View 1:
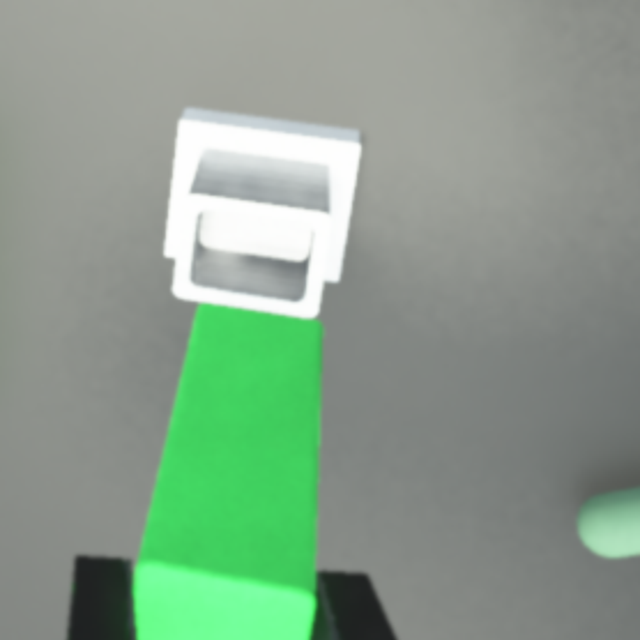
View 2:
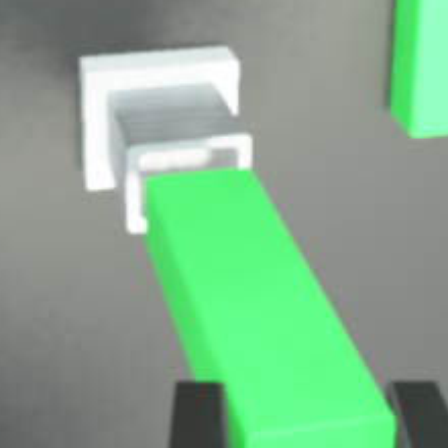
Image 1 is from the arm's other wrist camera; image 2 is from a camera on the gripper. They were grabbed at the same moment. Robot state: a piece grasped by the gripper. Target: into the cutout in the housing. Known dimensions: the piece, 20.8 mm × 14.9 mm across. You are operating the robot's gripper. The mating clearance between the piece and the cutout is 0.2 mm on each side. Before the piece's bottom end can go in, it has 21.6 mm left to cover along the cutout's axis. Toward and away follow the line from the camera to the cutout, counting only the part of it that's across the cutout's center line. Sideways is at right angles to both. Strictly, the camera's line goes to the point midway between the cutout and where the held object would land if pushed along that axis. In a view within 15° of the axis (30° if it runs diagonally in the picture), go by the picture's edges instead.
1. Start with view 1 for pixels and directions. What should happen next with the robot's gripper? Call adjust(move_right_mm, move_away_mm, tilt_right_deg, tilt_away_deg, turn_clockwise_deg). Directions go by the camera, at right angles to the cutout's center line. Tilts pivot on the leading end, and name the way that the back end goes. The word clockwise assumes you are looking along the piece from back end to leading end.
adjust(-3.1, -7.3, 0, 0, 0)
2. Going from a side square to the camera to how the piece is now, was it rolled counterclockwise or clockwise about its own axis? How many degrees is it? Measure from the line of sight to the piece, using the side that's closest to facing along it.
0.3° clockwise
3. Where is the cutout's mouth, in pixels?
(250, 256)
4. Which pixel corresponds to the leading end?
(255, 350)
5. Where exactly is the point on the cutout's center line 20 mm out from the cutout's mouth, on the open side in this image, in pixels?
(243, 303)
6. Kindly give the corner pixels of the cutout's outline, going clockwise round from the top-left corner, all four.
(197, 209), (315, 226), (303, 303), (188, 285)
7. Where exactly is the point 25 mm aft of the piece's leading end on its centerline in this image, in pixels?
(245, 426)
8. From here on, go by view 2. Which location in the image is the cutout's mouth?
(189, 183)
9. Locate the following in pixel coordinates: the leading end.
(198, 205)
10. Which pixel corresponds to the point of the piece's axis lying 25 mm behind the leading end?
(232, 278)
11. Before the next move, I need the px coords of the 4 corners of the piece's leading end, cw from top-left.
(144, 176), (252, 165), (250, 234), (145, 245)
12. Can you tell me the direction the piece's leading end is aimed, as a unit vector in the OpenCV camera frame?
[-0.20, -0.34, 0.92]
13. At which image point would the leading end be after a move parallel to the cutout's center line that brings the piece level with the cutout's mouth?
(174, 153)
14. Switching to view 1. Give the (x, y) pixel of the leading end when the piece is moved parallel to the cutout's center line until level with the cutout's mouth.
(262, 295)
